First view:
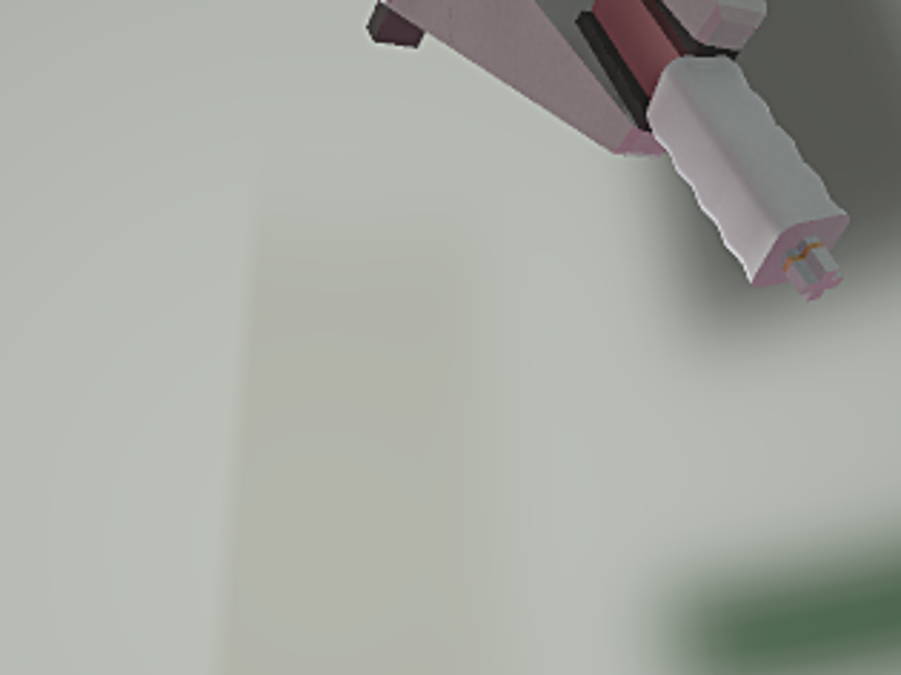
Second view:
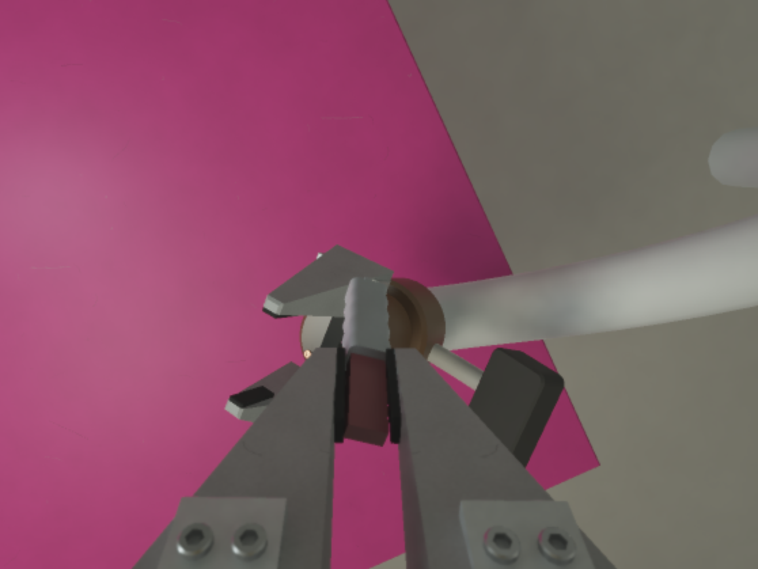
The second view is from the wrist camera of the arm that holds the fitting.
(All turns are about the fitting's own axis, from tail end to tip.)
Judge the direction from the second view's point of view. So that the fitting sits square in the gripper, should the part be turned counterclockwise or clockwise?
Counterclockwise
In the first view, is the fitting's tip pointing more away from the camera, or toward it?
Toward
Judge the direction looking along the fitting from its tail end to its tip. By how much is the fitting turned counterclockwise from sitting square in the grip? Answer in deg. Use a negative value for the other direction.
-16
